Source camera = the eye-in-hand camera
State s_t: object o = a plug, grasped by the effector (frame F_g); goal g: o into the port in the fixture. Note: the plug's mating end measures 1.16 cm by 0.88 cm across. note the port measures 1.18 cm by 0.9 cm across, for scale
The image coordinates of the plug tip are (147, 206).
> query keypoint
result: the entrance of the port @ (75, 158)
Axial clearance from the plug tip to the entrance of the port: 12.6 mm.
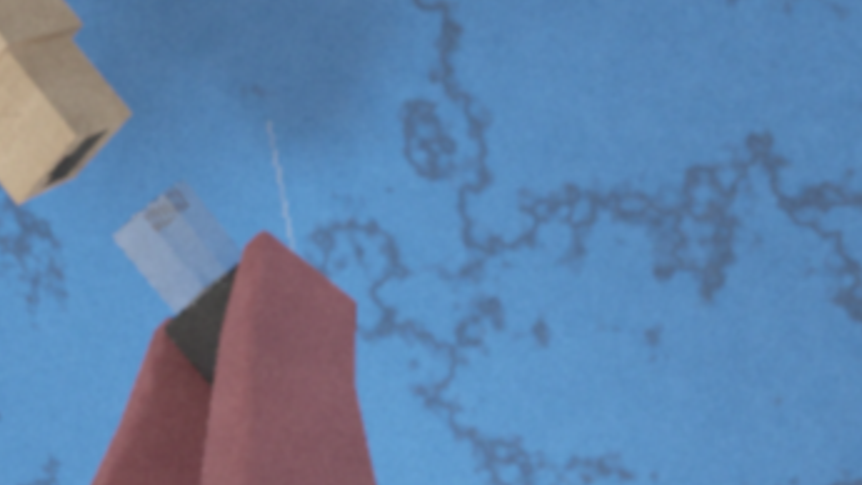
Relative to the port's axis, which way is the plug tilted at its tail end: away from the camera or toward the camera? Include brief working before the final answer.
If it were straight, the plug would be seen about 82° from end-on
It's seen about 89° from end-on
Its tail end leans 89 - 82 = 7° away from the camera, so its leading end points toward the camera
Answer: away
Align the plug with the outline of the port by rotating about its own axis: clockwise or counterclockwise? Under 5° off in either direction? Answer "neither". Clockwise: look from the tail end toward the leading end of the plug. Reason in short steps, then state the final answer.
Across its leading end, its midline runs from (122, 227) to (172, 184)
Matched to the port, that would run from (122, 227) to (172, 184)
So it's rolled about 0°
Answer: neither
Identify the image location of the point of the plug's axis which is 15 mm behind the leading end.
(211, 286)
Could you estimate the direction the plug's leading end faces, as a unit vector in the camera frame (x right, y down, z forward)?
[-0.59, -0.75, -0.29]
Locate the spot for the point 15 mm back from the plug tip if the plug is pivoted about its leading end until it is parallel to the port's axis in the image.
(212, 285)
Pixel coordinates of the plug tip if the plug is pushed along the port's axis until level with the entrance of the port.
(93, 141)
